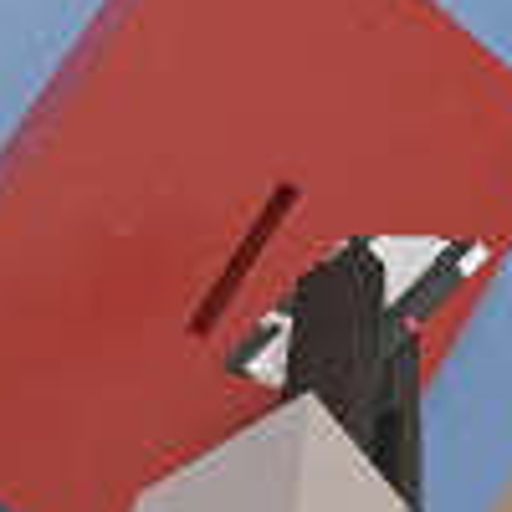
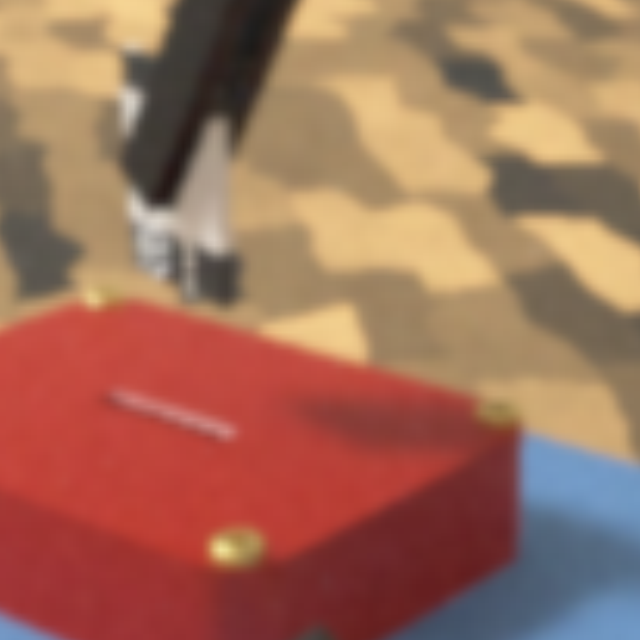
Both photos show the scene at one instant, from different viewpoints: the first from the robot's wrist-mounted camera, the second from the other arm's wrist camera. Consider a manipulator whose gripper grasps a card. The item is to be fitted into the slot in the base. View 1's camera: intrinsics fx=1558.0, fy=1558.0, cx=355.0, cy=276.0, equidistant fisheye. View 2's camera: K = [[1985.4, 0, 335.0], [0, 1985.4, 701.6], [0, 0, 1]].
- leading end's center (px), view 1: (290, 302)
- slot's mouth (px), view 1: (245, 260)
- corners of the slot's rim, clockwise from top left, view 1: (284, 181), (299, 194), (205, 341), (189, 329)
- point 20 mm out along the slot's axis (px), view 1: (306, 266)
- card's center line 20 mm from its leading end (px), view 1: (362, 313)
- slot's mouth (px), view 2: (164, 415)
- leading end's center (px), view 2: (183, 287)
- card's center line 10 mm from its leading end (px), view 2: (179, 219)
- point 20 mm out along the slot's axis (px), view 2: (156, 288)
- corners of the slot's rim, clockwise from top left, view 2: (99, 399), (113, 393), (231, 432), (217, 438)
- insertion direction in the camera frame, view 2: [0.01, 0.86, 0.51]
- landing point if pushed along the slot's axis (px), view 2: (190, 423)
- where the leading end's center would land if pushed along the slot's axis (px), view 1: (227, 293)
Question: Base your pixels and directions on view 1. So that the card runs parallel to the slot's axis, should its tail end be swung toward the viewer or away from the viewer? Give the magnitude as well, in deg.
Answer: 0.0°
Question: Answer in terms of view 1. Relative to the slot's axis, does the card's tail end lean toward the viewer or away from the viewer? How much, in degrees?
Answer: 0.0°
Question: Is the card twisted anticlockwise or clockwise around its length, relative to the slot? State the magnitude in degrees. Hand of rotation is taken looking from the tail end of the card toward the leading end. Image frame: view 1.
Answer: 13.8° clockwise
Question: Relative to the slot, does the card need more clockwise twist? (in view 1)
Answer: No.
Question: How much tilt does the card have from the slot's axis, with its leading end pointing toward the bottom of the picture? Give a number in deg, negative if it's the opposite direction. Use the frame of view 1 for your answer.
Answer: 0.0
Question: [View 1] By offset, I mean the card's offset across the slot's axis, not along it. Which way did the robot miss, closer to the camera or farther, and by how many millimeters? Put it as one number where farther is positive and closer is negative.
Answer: -2.1 mm
